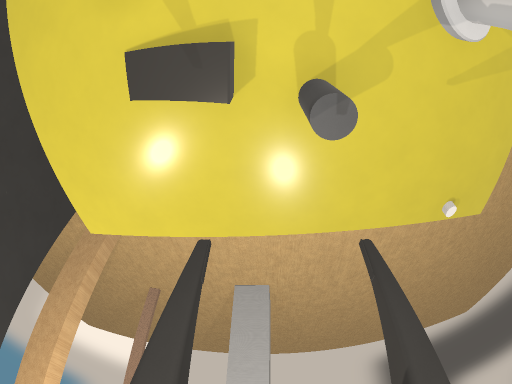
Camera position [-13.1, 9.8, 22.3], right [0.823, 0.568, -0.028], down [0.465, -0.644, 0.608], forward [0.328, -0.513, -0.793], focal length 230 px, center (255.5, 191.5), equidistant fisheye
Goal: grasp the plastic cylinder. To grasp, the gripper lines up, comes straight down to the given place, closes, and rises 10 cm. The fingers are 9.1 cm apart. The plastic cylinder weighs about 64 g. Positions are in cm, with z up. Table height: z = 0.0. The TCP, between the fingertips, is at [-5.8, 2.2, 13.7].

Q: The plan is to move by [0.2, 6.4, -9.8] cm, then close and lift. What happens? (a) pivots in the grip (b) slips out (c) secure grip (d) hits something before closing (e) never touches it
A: c

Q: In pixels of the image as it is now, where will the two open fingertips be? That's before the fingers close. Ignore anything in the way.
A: [273, 105] and [374, 112]
